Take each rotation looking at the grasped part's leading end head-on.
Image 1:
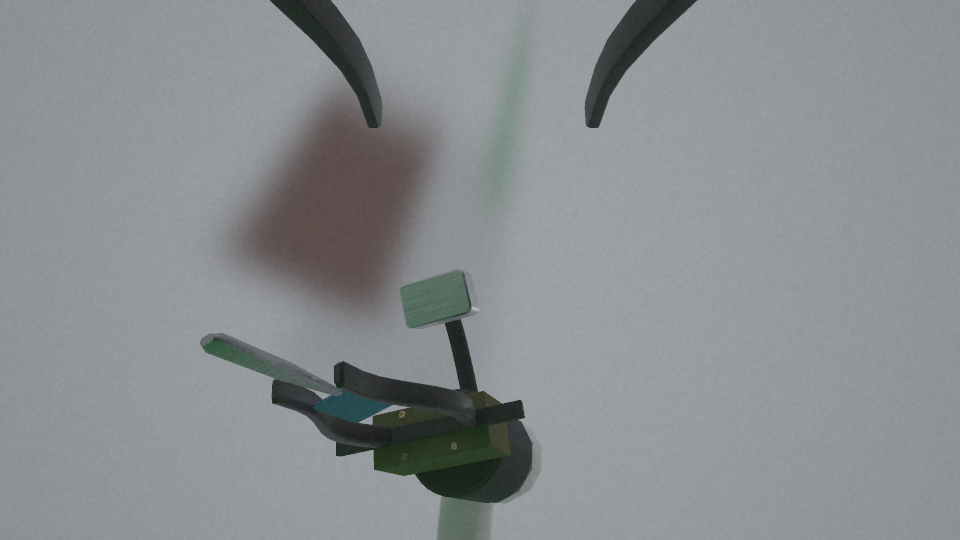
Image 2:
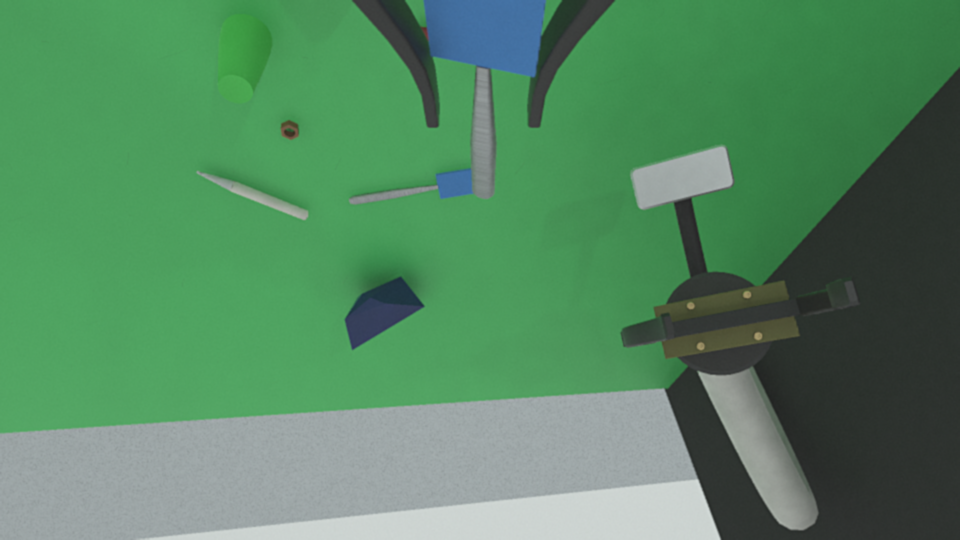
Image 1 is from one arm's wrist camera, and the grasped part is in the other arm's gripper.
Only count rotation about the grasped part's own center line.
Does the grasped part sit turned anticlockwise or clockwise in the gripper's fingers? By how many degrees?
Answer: 14 degrees anticlockwise
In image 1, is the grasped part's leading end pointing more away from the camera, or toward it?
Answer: toward
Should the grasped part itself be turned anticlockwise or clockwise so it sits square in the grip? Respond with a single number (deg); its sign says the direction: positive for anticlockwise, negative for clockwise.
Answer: -14
